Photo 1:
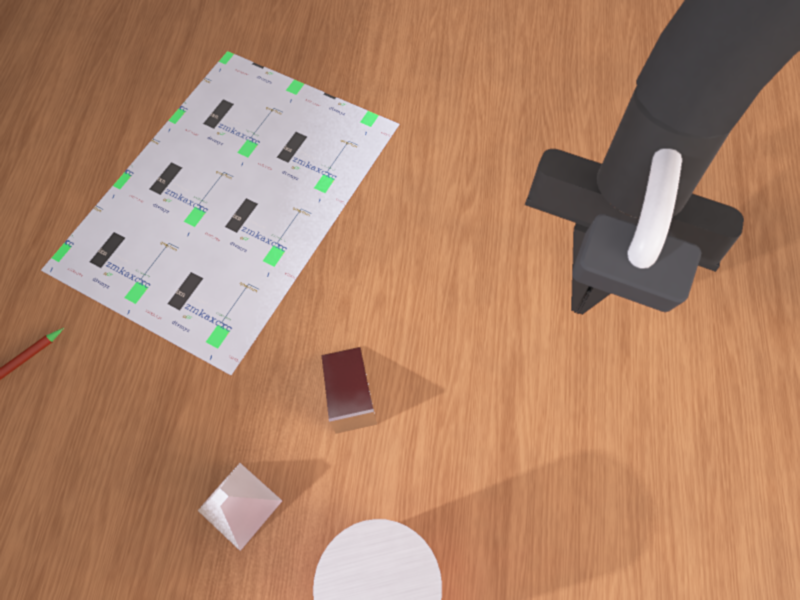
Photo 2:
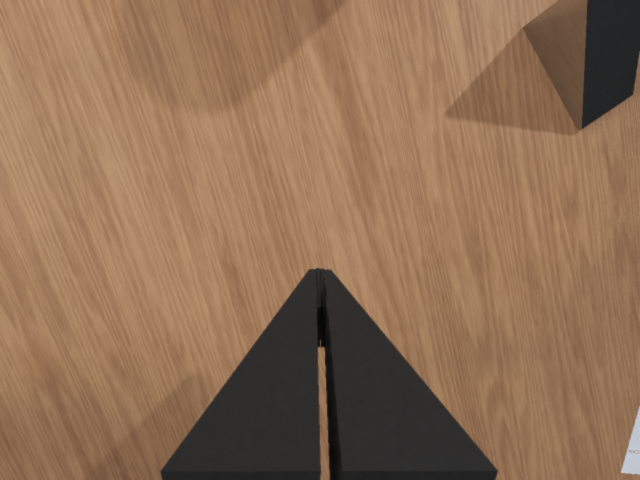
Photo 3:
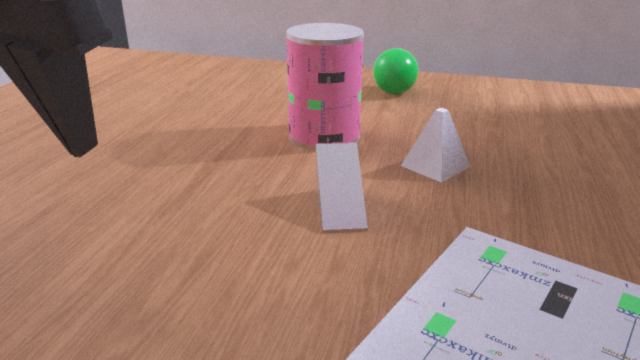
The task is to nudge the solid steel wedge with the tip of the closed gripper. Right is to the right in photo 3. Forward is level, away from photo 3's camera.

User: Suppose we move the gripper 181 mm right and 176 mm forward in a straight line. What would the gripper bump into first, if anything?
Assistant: The can
